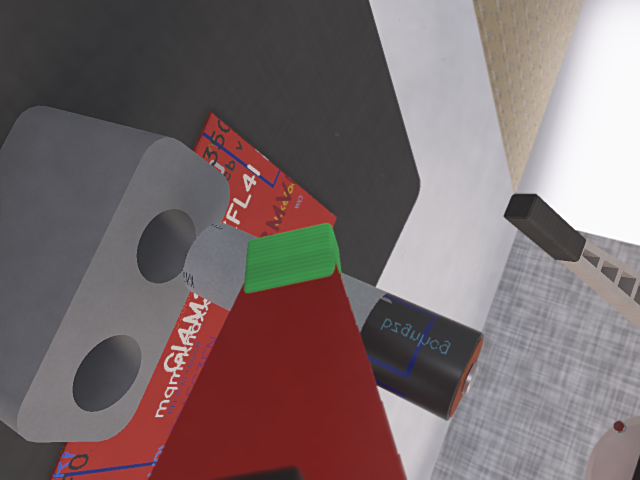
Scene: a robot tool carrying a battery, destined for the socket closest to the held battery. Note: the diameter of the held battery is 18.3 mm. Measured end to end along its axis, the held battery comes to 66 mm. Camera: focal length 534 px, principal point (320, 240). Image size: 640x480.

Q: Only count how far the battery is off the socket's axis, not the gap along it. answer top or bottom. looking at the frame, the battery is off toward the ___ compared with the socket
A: top

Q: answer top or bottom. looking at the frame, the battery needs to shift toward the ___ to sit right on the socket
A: bottom

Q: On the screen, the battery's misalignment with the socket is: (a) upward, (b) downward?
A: (a) upward

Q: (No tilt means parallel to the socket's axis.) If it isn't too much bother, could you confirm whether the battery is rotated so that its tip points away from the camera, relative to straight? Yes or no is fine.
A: No

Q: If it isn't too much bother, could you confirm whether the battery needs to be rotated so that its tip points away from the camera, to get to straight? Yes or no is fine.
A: Yes

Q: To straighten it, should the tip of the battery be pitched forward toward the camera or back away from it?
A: The tip should be pitched back away from the camera.

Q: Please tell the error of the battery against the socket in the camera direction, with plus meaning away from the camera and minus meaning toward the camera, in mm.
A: +3.8 mm

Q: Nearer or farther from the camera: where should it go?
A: nearer

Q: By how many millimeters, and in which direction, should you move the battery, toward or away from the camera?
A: 3.8 mm toward the camera

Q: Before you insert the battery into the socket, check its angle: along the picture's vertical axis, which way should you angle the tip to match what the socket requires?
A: Down

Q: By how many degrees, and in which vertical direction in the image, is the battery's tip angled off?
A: 3.3° up
